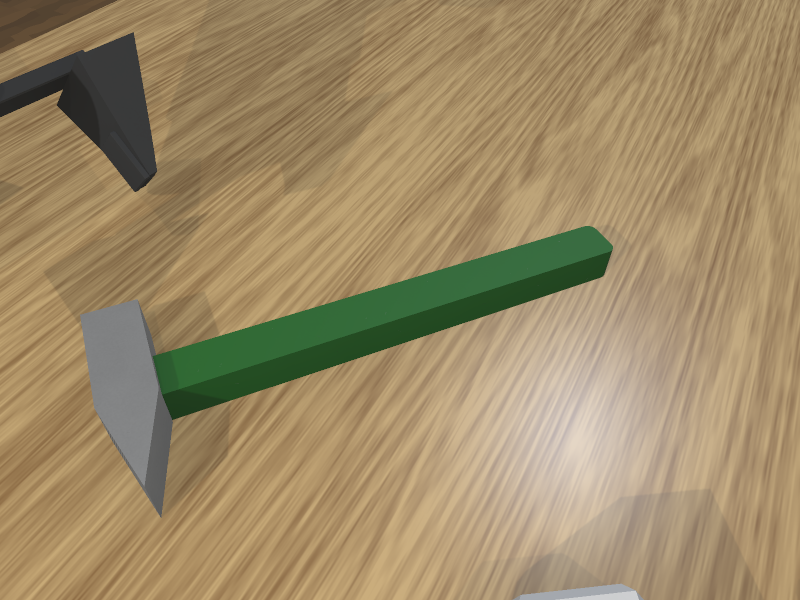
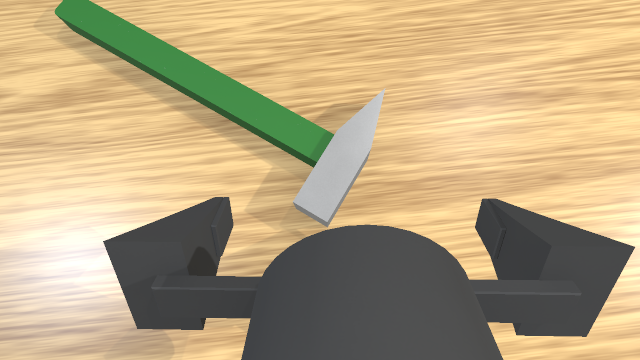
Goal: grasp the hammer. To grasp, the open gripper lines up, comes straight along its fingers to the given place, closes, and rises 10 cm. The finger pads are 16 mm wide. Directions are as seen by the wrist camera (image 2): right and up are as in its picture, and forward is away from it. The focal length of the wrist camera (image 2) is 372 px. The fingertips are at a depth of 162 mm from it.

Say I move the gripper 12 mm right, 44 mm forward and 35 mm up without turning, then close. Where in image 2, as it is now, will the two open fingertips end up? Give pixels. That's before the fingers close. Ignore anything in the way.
[271, 141] and [465, 141]

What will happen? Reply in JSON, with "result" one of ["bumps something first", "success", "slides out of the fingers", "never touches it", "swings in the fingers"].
{"result": "slides out of the fingers"}
